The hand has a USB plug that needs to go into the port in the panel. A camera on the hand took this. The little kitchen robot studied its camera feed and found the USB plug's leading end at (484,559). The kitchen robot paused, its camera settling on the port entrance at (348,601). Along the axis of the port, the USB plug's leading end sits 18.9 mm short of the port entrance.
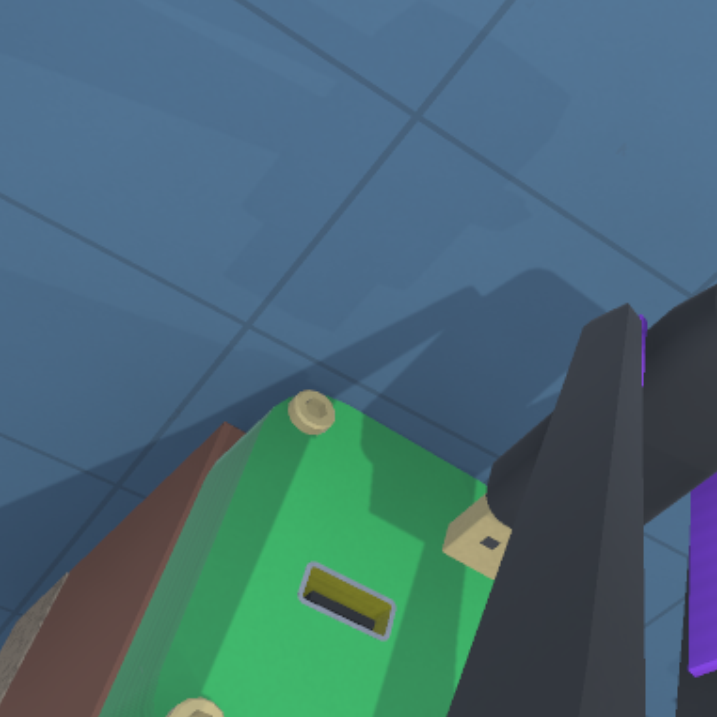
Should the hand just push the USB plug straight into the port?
No. Tilt the USB plug's rear end 2.1 deg toward the bottom of the picture, pivoting on its tip. Roll it 3.0 deg anticlockwise, as seen from its rear end. Shift the USB plug 6.0 mm toward the top of the picture and 4.2 mm toward the viewer. Then push it straight in.

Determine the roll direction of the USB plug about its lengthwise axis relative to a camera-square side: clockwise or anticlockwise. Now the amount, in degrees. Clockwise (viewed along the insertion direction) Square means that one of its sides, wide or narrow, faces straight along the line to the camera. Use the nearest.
30.8 deg anticlockwise
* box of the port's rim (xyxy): [301, 565, 392, 637]
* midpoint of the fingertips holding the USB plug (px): (670,386)
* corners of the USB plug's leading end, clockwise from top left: (448,523), (525,566), (519,595), (440,552)
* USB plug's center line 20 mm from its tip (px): (583,480)
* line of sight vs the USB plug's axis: 45.2 deg
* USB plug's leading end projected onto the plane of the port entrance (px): (395,623)
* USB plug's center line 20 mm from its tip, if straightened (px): (589,483)
